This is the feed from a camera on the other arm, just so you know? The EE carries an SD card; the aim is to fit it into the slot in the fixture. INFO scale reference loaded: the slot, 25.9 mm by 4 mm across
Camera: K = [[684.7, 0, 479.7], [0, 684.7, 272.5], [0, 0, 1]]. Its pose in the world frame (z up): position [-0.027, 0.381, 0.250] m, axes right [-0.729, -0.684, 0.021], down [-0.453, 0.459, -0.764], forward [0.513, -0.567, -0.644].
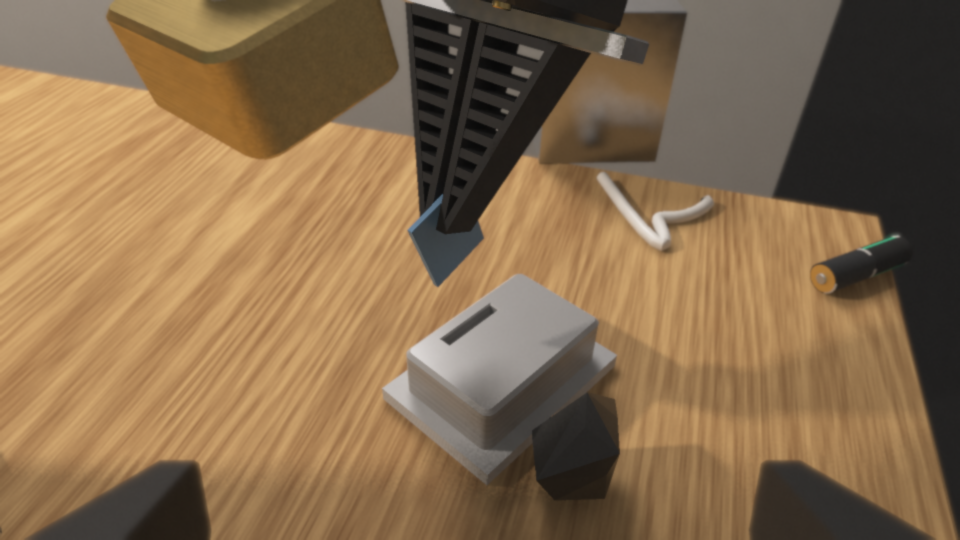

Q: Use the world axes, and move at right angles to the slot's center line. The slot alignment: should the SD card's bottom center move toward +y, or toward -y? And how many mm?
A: -y, 3.4 mm

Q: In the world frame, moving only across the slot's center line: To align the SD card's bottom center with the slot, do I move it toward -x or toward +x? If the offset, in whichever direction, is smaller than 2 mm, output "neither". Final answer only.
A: -x

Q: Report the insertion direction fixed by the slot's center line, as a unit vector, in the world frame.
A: [0.00, 0.00, -1.00]

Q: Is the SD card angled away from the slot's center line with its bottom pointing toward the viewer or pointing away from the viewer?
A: Away

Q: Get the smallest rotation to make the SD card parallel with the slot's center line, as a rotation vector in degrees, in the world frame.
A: [21, 3, 0]

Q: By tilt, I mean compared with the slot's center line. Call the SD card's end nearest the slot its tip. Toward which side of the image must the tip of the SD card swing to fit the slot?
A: Left

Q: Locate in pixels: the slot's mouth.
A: (470,323)

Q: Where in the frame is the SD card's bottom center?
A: (459,261)

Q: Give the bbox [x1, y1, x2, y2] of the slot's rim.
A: [441, 304, 498, 344]

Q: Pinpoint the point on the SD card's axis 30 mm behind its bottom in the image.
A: (437,208)

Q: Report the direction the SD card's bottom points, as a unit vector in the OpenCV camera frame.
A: [0.19, 0.53, 0.83]

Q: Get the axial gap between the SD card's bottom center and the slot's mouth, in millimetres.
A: 30.2 mm

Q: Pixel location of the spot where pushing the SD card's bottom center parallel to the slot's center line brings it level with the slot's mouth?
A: (459,324)
